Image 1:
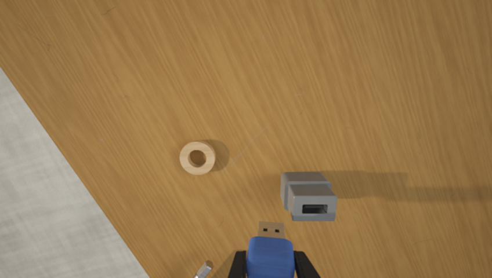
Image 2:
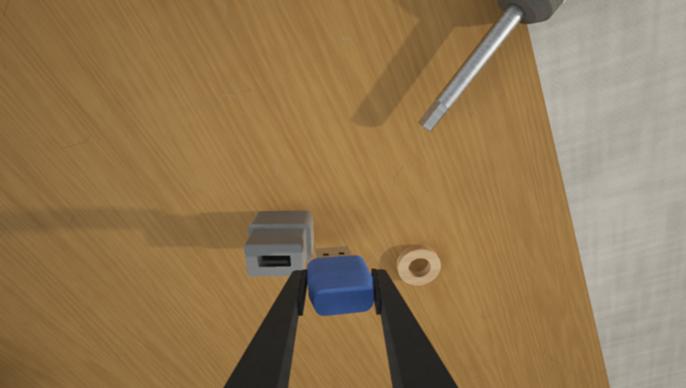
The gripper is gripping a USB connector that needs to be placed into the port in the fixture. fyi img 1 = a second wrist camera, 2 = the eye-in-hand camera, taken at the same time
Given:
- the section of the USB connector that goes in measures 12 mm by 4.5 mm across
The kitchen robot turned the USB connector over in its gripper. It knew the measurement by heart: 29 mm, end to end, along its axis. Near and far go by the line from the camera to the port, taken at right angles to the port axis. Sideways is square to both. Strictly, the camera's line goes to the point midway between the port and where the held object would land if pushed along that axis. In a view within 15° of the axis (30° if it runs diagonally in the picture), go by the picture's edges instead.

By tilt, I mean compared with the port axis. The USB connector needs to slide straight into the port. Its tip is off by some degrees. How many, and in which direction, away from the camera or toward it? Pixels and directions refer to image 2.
8 degrees, away from the camera.

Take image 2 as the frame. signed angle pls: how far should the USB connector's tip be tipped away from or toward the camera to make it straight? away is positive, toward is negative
-8°

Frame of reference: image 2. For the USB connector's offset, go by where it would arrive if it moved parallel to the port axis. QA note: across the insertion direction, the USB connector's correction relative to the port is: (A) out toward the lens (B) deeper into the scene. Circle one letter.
B

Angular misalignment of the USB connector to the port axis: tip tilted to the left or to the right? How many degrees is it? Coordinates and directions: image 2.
Left, 6 degrees
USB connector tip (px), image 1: (271,225)
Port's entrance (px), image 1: (314,209)
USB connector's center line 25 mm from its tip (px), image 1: (269,273)
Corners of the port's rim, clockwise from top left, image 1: (302,204), (327,204), (327,213), (301,213)
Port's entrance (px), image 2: (274,261)
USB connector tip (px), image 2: (331,252)
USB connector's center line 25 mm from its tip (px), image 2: (342,291)
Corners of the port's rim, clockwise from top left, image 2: (256,255), (290,255), (291,266), (258,267)
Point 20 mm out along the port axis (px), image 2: (261,297)
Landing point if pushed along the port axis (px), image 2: (332,246)
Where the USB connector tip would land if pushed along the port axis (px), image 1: (270,220)
